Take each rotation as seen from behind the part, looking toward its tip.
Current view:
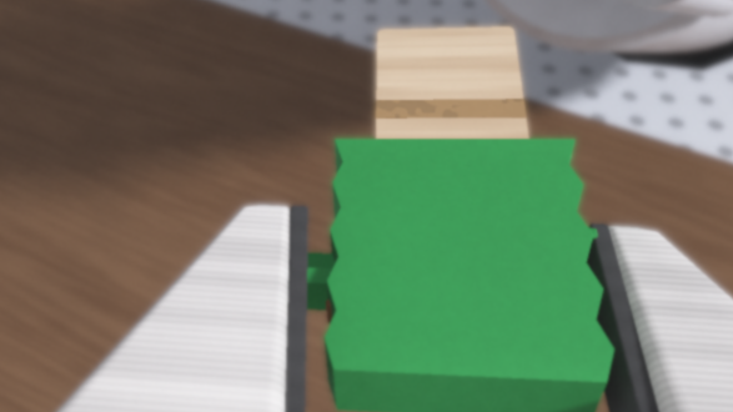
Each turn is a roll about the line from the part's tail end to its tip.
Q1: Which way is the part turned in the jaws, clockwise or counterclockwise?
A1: counterclockwise
